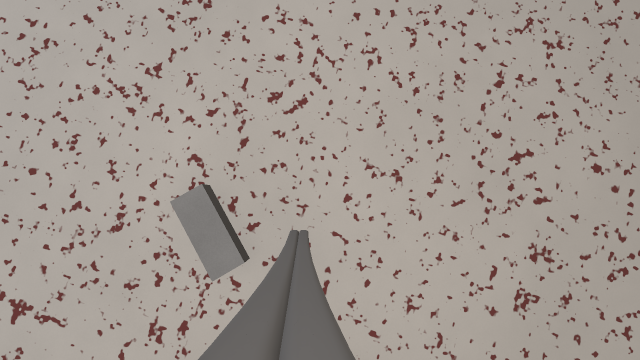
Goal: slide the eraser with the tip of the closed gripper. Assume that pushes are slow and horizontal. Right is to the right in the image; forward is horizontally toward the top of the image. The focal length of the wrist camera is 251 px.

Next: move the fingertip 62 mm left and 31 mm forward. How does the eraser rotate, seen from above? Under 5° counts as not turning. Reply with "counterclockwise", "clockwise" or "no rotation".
counterclockwise
